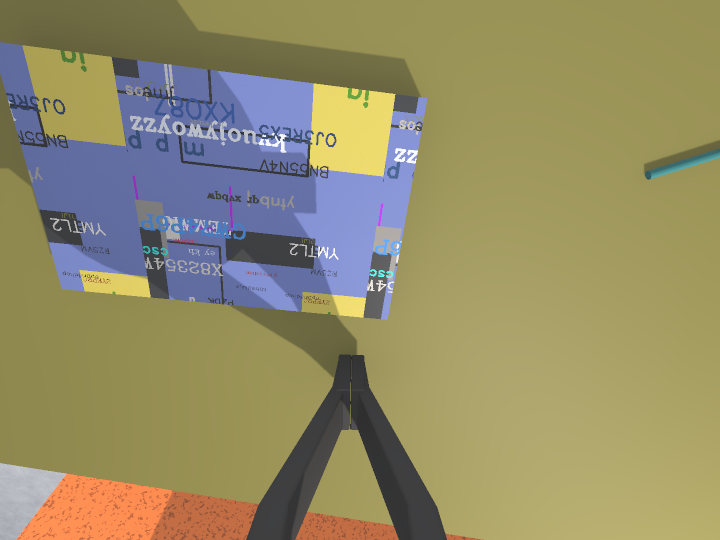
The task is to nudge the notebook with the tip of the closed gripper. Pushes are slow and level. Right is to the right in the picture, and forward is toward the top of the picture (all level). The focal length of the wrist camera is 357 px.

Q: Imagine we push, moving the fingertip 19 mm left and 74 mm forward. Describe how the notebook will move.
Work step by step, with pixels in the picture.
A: The push goes from (351, 373) to (300, 227).
In the picture, it goes mostly up.
The center of mass is at (228, 200).
The push's line passes right of the center of mass.
Pushing up, right of the center of mass, turns it counterclockwise.
Answer: It slides, and turns counterclockwise by about 20° (seen from above).

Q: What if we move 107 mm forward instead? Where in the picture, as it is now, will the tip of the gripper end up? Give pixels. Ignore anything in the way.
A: (346, 134)
